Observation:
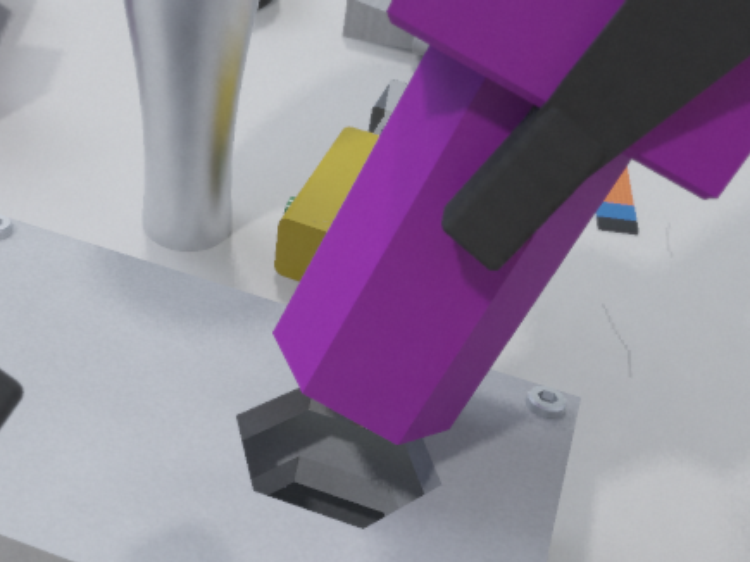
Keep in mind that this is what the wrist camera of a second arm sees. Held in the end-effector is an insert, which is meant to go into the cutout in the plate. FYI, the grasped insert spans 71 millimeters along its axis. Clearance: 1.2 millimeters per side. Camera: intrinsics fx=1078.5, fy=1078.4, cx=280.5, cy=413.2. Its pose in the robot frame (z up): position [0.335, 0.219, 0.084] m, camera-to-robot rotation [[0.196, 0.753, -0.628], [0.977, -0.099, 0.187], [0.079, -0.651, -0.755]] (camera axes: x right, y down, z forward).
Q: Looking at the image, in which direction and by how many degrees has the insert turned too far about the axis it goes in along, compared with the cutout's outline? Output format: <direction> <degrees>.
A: counterclockwise 5
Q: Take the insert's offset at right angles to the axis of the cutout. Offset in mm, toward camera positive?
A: -6 mm
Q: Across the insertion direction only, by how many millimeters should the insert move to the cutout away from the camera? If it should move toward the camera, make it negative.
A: -6 mm
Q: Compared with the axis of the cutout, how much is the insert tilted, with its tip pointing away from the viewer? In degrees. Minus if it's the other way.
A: -12
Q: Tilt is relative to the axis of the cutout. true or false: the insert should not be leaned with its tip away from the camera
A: false
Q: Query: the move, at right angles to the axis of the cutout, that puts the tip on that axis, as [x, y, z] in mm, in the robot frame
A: [4.6, -3.3, 1.0]
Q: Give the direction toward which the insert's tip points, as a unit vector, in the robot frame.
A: [0.20, -0.42, -0.88]
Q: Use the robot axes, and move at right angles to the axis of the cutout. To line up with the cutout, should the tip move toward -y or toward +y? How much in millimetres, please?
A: -y, 3 mm
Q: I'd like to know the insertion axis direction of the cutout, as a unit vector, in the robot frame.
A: [0.14, -0.09, -0.99]
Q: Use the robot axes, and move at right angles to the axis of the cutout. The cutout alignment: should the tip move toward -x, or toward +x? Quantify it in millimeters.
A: +x, 5 mm
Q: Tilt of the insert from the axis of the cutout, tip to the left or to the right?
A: left
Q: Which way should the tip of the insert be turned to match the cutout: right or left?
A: Right
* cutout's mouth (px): (337, 449)
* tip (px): (361, 381)
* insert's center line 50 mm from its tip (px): (547, 74)
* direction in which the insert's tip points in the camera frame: [-0.44, 0.77, 0.46]
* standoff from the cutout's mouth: 9 mm
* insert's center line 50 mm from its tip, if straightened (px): (437, 56)
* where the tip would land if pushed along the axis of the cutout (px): (350, 427)
